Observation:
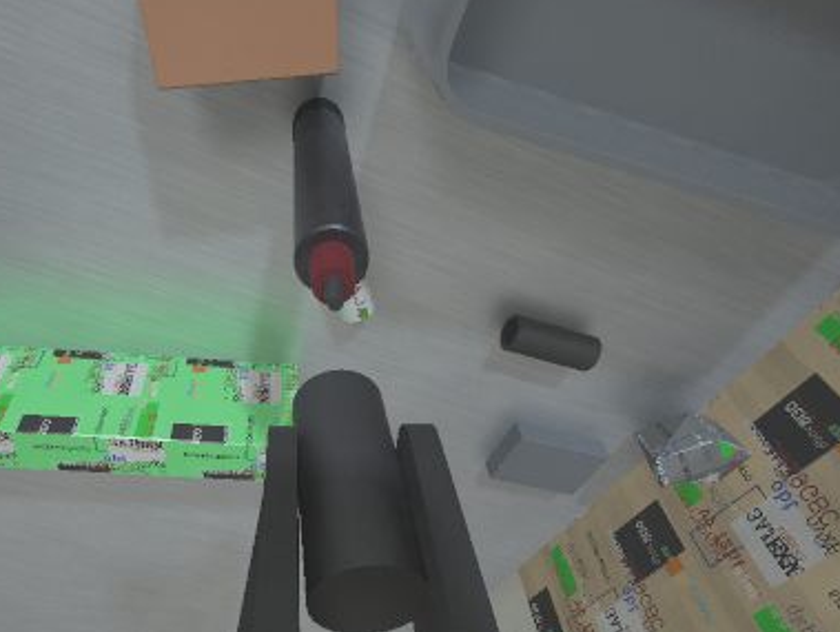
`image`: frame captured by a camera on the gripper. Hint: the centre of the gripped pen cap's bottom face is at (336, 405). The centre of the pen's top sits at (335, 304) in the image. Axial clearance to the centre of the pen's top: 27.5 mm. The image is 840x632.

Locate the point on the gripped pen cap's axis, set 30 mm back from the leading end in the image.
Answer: (360, 549)
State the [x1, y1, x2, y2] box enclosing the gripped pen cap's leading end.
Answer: [292, 368, 381, 438]
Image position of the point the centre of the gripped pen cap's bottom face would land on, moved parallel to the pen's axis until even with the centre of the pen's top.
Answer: (329, 315)
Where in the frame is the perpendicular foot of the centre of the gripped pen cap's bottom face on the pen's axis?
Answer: (344, 394)
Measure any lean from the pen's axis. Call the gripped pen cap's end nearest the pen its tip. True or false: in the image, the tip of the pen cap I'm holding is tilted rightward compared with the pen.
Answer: False
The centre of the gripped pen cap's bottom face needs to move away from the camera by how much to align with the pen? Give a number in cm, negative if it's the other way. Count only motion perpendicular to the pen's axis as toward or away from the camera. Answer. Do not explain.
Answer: -0.23
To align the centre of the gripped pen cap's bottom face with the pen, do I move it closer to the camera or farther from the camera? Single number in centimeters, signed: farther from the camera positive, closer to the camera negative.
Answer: -0.23
